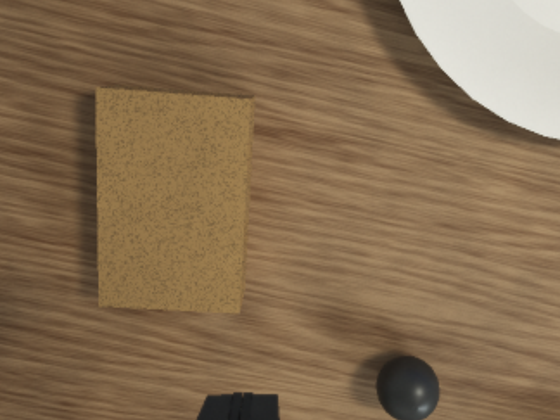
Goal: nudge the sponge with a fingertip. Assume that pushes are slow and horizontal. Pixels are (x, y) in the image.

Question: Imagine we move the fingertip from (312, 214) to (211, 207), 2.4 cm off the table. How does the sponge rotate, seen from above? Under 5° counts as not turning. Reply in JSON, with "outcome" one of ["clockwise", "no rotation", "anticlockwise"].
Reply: {"outcome": "no rotation"}
